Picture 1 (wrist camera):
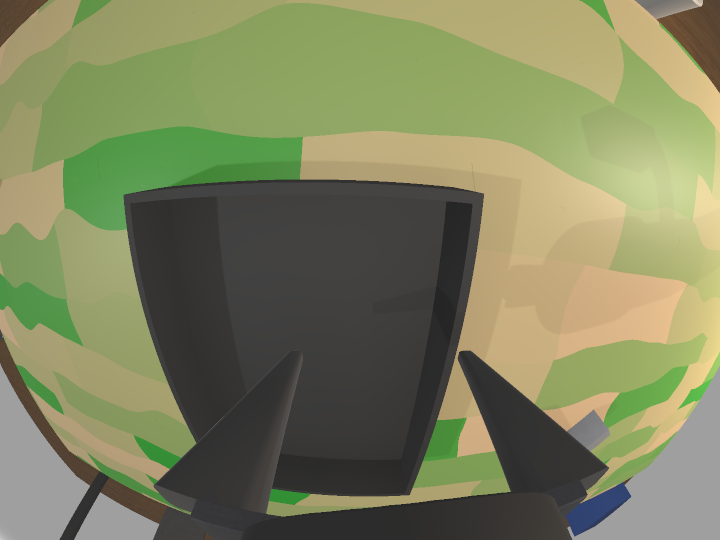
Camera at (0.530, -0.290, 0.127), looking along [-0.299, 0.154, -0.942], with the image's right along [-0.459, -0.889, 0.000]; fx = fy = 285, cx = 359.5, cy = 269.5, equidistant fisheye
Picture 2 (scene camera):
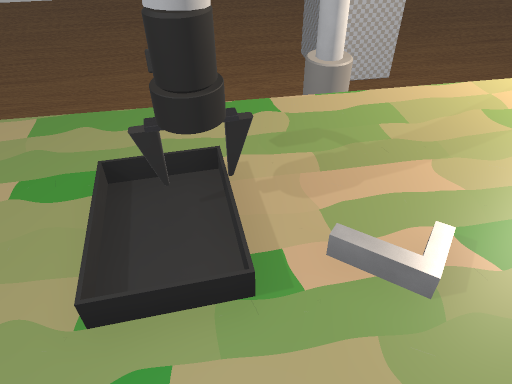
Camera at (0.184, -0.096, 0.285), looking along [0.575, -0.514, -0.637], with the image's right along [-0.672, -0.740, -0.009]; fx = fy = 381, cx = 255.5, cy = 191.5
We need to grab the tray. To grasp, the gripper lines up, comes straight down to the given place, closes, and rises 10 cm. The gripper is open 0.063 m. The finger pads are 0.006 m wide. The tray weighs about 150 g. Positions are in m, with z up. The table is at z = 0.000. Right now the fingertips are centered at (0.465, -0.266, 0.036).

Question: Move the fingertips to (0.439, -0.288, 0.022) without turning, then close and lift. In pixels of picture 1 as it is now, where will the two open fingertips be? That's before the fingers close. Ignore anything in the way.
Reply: (377, 358) and (501, 353)

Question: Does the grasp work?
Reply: Yes.
